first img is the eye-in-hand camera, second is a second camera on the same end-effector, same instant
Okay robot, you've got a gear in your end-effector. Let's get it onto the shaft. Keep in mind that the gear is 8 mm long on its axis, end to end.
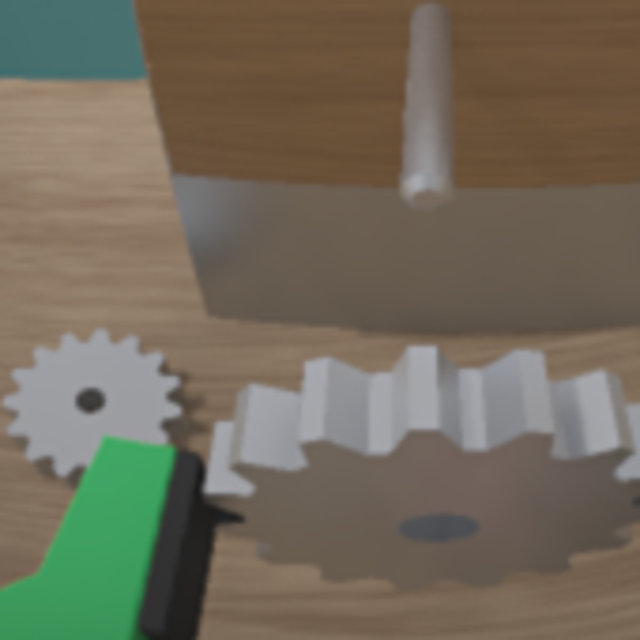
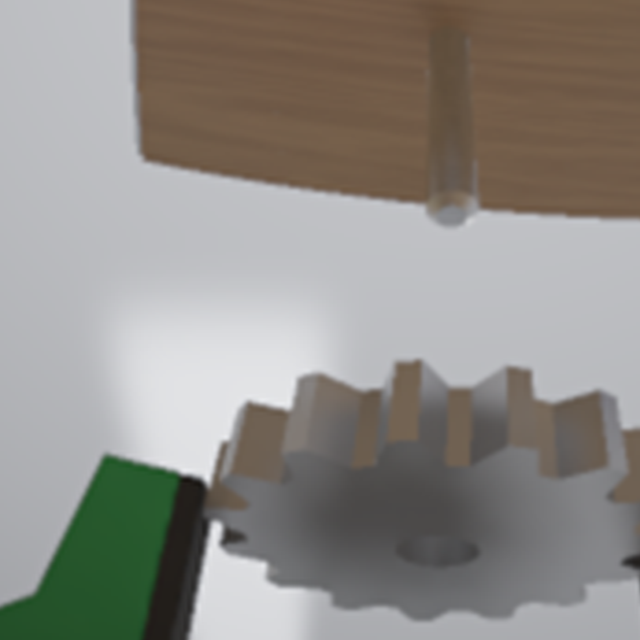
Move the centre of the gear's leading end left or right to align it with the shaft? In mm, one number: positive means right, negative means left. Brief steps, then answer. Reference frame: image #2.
Leading end at [440, 482], shaft at [452, 217]
Gap along the axis ≈ 37.3 mm
Pushed straight on, it lands at [440, 221]
Its miss has a component of 11.8 px left
Scale that way ≈ 8.08 px/mm
Offset = 11.8 / 8.08 = 1.5 mm
So: +1.5

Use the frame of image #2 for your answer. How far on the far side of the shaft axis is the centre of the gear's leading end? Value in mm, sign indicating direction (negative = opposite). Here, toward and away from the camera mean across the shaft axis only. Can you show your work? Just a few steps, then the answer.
Image #2: leading end at [440, 482], shaft at [452, 217]
Image #1: leading end at [436, 458], shaft at [427, 199]
Let g be the gap along the axis, d the offset away from image #2's camera, and s the offset to the right in image #2
s ≈ -1.5 mm
In image #2 it looks 26.3 mm out along the axis: 0.69 g + 0.72 d + 0.01 s = 26.3
In image #1 it looks 25.9 mm out along the axis: 0.71 g - 0.69 d + 0.12 s = 25.9
Solving: g = 37.4 mm, d = 0.7 mm
So: +0.7

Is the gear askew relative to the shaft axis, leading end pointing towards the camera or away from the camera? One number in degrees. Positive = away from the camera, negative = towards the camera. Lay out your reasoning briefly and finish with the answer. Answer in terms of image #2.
Leading end at [440, 482]
10 mm back along its center line: [436, 574]
If it were straight, that would be at [440, 575]
The difference has a component of 0.6 px towards the camera
At about 3.86 px/mm, that's 0.6 / 3.86 = 0.2 mm
Its rear end leans asin(0.2 / 10) = 1° that way, so its leading end points away from the camera
So: +1
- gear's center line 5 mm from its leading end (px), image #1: [437, 503]
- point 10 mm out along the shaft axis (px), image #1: [426, 258]
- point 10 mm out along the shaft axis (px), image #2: [453, 275]
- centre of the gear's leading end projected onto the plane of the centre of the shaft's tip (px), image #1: [438, 195]

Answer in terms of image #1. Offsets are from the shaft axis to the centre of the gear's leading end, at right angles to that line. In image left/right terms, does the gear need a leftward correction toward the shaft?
Yes

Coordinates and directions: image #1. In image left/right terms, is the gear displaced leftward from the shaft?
No
